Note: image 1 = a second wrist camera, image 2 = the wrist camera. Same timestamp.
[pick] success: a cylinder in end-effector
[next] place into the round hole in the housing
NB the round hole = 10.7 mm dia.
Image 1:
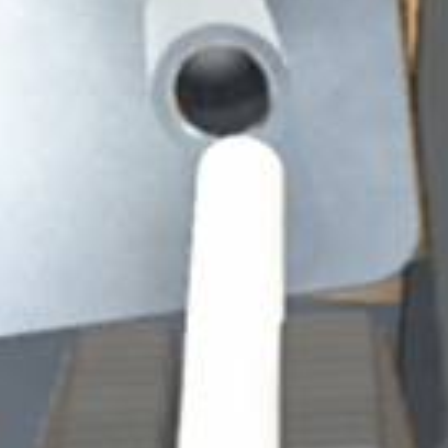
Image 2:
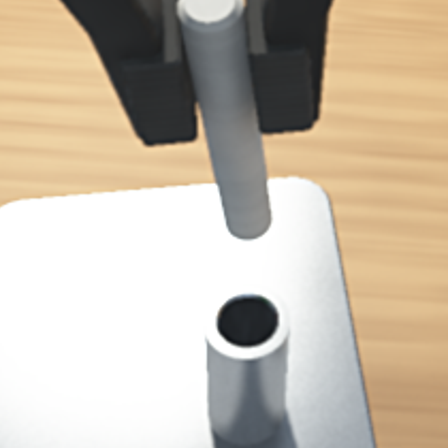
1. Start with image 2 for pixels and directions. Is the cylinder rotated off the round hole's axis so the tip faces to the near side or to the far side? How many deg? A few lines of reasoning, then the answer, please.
If it were straight, the cylinder would be seen about 37° from end-on
It's seen about 28° from end-on
Its back end leans 37 - 28 = 9° to the near side, so its tip points to the far side
So: 9° to the far side

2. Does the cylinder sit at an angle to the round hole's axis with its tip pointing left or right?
Right
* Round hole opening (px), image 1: x=222, y=92
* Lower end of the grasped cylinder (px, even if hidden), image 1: x=241, y=172
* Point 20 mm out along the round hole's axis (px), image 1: x=233, y=146
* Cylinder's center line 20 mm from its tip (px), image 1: x=237, y=278
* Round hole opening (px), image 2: x=247, y=319
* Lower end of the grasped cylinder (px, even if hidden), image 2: x=249, y=222
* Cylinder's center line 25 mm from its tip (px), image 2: x=235, y=143
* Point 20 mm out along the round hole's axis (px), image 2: x=247, y=254
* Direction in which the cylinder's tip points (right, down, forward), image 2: [-0.01, 0.59, 0.81]
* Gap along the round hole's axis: 28.8 mm
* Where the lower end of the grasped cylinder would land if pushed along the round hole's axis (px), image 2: x=248, y=319
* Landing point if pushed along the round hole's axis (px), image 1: x=223, y=91
